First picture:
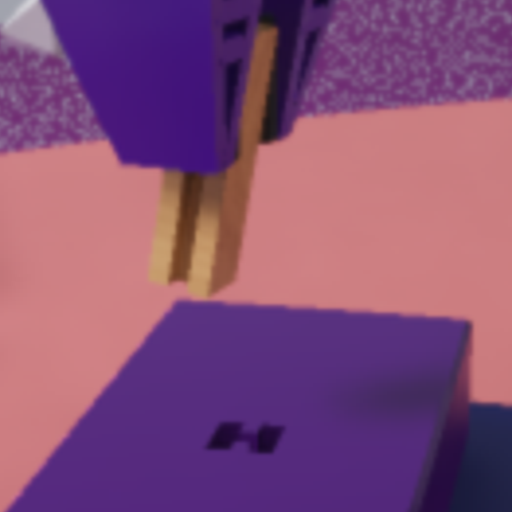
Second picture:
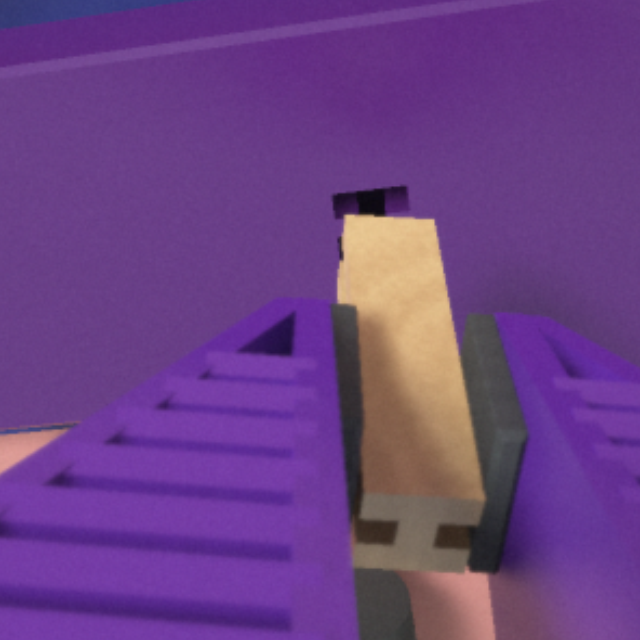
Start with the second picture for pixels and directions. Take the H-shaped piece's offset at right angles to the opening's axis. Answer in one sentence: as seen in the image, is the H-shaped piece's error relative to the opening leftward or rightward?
Its error is rightward.
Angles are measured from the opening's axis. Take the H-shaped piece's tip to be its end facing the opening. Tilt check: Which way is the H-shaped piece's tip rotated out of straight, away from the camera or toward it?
The tip is rotated 10° toward the camera.
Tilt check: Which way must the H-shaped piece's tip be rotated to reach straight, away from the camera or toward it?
The tip must be rotated 10° away from the camera.
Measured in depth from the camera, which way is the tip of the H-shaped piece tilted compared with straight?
Toward the camera
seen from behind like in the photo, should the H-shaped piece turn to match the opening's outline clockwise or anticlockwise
anticlockwise
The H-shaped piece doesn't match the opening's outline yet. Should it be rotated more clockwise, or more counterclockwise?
It should be rotated more counterclockwise.
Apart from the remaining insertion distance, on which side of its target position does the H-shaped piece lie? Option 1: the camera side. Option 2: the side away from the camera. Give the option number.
1
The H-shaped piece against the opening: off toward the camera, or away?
toward the camera
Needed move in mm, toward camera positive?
-6.0 mm
